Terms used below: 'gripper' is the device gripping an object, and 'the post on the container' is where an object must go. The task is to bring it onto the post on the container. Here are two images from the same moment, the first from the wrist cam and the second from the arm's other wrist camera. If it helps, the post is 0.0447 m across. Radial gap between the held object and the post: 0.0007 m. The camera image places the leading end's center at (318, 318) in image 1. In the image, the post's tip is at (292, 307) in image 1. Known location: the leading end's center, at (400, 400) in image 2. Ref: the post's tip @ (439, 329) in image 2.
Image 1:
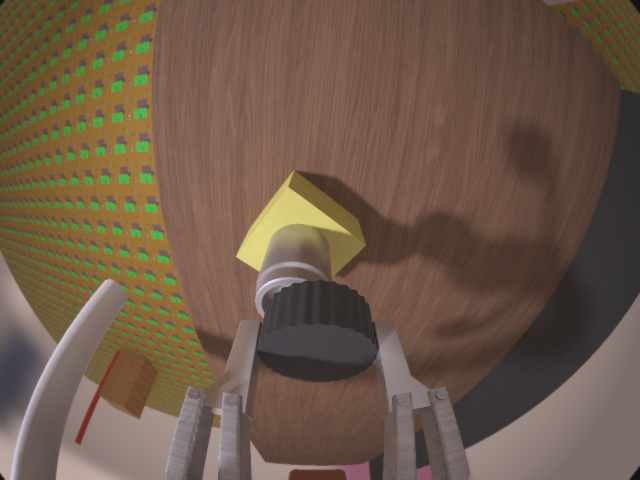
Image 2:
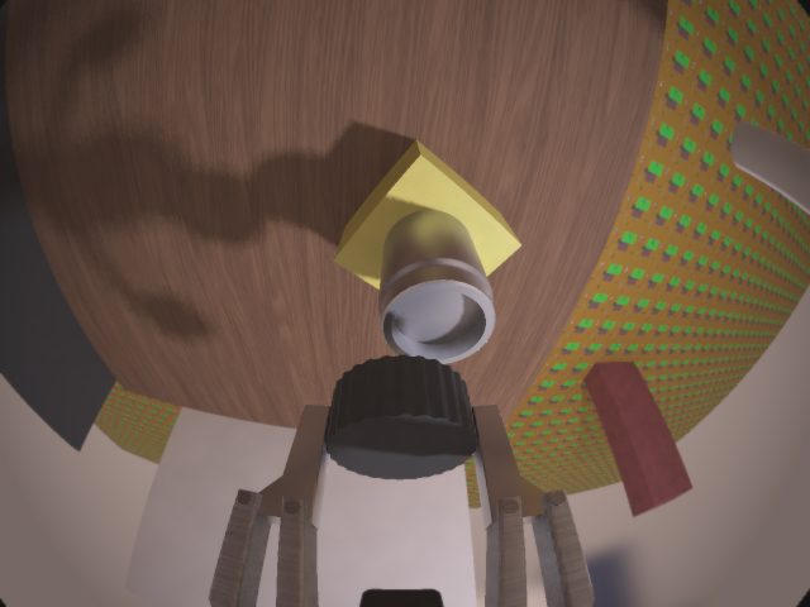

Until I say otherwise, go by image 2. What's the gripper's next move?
Swing the object's tail end 2.2 deg away from the camera, pivoting on its leading end. Shift the object 15.9 mm right and 14.5 mm towards the camera. Then push it straight on.
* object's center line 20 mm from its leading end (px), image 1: (317, 354)
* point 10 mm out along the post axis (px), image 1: (291, 320)
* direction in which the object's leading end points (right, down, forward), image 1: [0.02, -0.54, 0.84]
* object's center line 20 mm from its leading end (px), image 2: (401, 448)
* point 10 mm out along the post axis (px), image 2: (441, 348)
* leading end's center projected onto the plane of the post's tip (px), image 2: (400, 356)
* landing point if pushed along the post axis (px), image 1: (317, 287)
